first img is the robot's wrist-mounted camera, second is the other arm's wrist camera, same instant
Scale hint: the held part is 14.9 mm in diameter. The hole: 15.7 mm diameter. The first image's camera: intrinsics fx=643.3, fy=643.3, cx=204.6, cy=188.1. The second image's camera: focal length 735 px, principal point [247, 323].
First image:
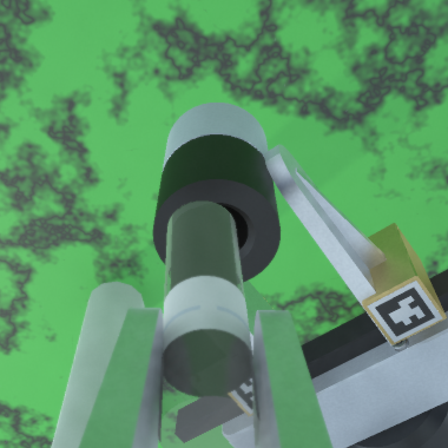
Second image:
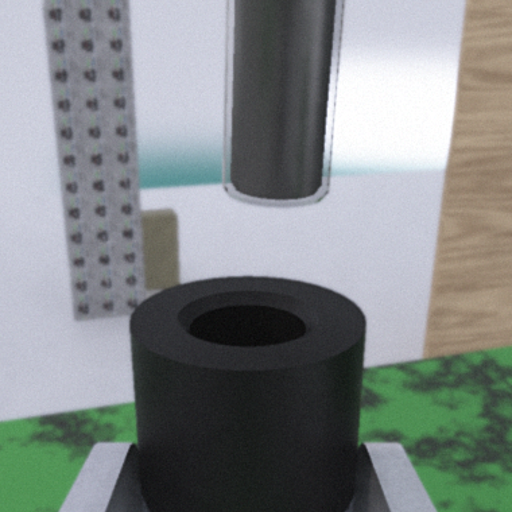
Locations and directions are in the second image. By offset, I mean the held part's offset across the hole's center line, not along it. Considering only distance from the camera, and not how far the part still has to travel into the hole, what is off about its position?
It is too far from the camera
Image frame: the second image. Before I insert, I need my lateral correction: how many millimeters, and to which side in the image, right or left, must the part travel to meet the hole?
3.6 mm, left
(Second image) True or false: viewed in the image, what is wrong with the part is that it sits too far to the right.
True
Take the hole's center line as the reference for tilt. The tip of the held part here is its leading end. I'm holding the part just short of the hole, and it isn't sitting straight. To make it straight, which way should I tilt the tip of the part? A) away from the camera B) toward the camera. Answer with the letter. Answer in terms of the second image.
B
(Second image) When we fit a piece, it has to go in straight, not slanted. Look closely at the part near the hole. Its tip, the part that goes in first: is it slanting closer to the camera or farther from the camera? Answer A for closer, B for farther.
B
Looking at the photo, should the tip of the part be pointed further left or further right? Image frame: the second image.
It should be pointed further right.
